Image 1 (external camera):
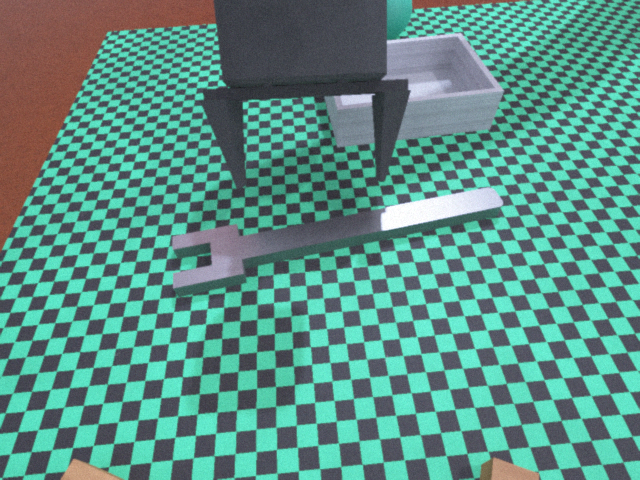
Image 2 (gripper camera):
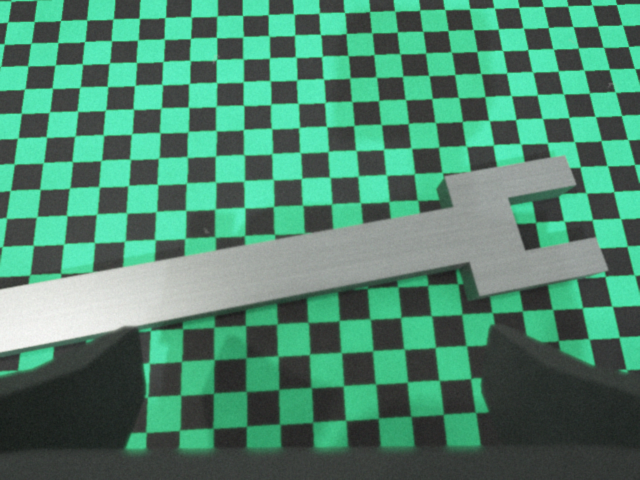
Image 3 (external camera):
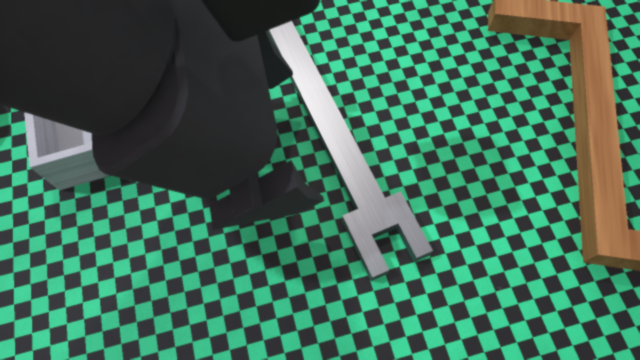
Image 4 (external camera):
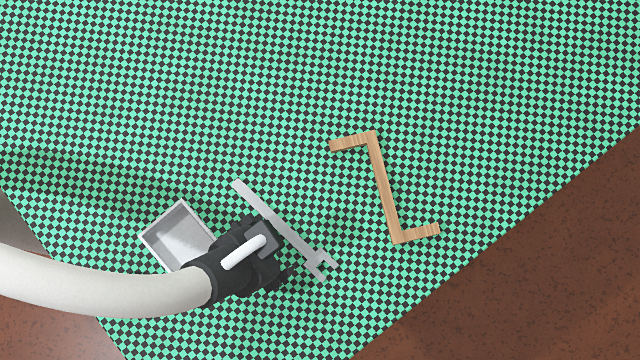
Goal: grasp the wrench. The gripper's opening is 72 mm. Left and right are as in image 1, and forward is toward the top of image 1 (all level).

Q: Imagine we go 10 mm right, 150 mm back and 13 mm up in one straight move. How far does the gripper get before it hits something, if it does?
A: All the way
